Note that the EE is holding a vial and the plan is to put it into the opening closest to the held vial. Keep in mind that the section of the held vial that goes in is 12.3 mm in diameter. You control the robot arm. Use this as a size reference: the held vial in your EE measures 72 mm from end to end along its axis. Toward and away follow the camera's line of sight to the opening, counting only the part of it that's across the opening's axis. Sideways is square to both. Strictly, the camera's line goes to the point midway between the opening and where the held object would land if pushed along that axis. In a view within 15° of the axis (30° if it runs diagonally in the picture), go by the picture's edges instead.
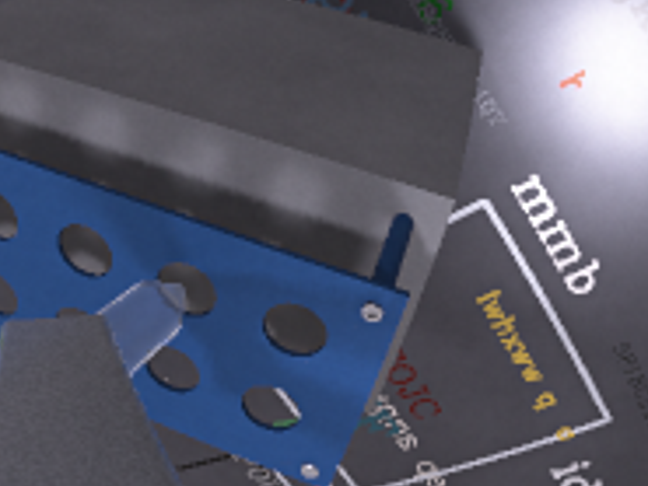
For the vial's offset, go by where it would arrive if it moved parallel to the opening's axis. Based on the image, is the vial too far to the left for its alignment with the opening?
Yes
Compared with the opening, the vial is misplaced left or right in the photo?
Left
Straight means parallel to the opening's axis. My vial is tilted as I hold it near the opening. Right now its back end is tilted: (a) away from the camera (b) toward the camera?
b
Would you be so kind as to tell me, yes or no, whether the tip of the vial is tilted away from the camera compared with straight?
Yes
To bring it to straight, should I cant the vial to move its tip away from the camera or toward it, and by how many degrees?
Tip toward the camera, 10°
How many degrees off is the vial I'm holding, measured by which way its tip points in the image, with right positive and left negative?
8°
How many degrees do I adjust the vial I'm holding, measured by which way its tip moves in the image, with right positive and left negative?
-8°
